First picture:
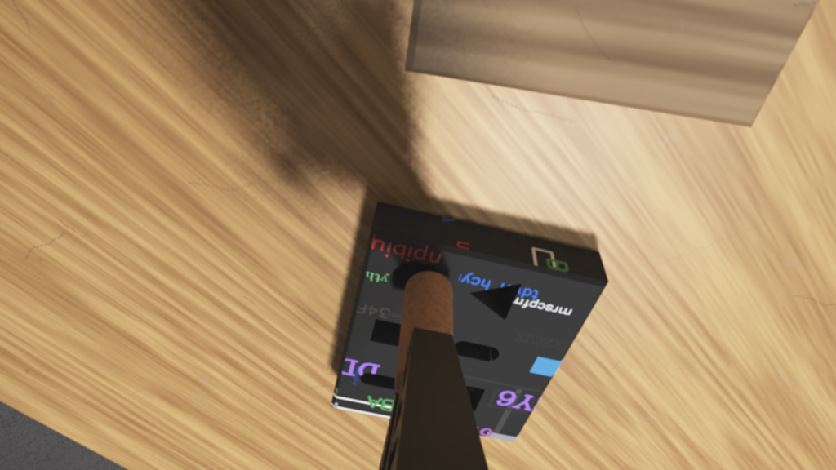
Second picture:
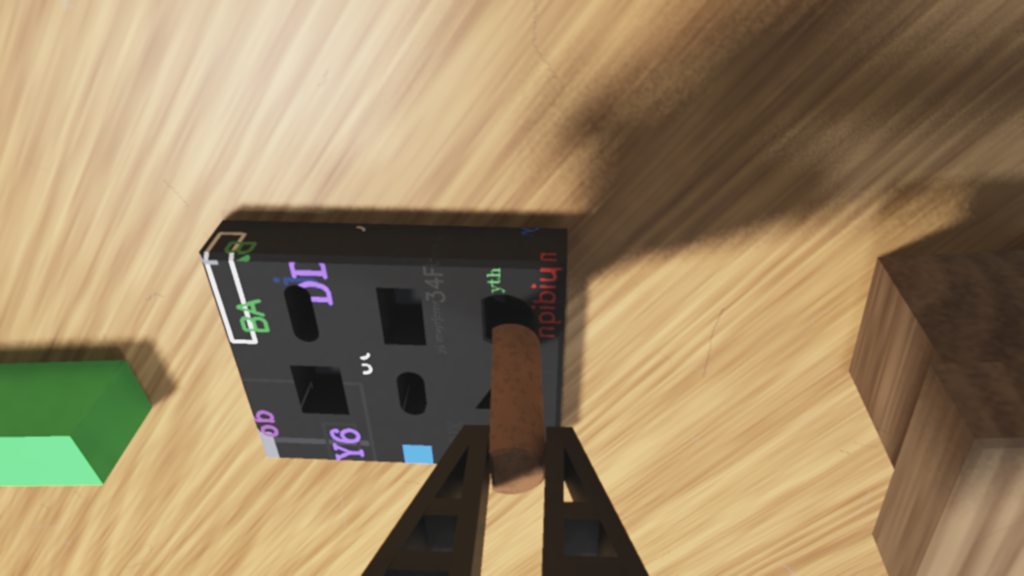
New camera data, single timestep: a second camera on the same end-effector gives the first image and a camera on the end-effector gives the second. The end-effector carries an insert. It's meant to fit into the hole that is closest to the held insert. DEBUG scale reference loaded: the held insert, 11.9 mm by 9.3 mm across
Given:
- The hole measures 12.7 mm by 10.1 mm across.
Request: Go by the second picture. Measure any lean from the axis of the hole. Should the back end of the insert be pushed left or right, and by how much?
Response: Left, 4°

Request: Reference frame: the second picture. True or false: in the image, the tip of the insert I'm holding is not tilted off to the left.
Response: False

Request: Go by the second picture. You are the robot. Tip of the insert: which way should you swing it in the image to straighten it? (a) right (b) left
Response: a

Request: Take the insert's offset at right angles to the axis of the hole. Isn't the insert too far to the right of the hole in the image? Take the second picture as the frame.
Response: Yes

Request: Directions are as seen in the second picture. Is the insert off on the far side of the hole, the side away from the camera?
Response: Yes
